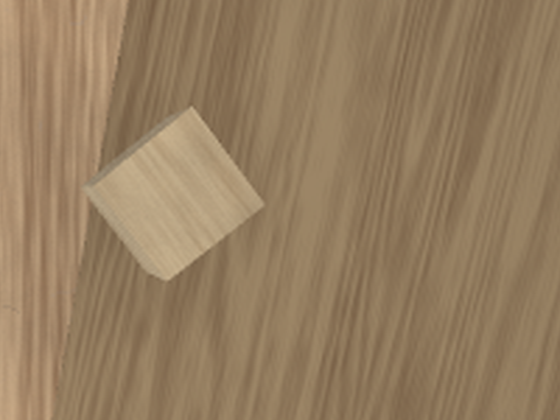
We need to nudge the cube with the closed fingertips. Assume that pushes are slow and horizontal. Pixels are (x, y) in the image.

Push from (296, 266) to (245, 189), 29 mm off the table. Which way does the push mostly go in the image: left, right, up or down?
up

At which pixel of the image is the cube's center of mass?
(167, 195)

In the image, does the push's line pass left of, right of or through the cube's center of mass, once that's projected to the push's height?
Right of it

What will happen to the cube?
It slides, and turns counterclockwise by about 20° (seen from above).
